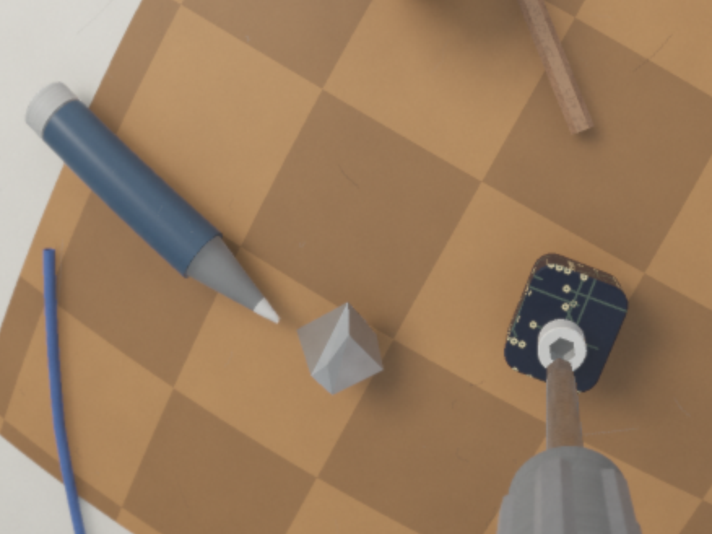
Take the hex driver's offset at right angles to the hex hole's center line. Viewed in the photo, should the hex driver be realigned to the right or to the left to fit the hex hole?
Right
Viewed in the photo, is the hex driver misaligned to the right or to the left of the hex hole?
Left
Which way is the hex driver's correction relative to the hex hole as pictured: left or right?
Right
